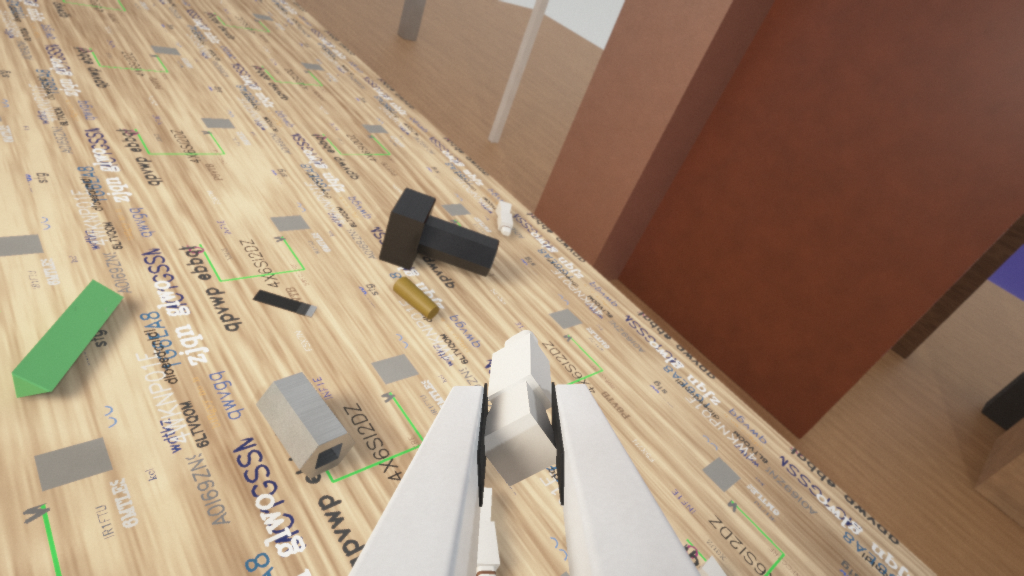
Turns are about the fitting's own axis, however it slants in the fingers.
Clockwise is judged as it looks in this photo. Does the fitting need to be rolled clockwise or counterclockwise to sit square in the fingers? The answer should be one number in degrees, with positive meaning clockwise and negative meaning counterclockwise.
+31
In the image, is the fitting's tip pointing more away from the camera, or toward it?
Away
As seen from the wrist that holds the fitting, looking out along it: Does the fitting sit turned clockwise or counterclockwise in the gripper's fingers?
Counterclockwise
